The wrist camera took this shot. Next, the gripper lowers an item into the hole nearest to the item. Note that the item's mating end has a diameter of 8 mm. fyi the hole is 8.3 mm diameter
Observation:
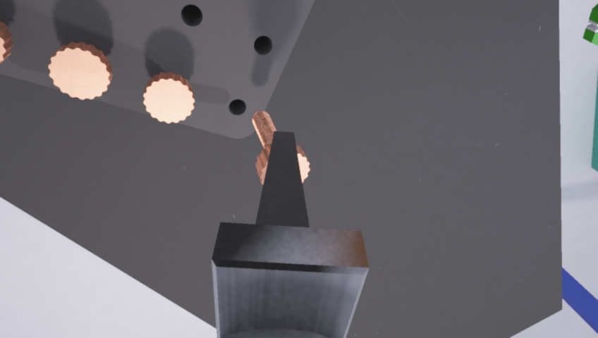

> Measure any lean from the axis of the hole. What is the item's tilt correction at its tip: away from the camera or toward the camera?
The tip needs 6.0° away from the camera.
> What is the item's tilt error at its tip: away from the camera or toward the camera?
The tip is off by 6.0° toward the camera.
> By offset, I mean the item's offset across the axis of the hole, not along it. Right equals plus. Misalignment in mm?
8 mm
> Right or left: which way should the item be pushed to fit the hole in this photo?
It should be pushed to the left.
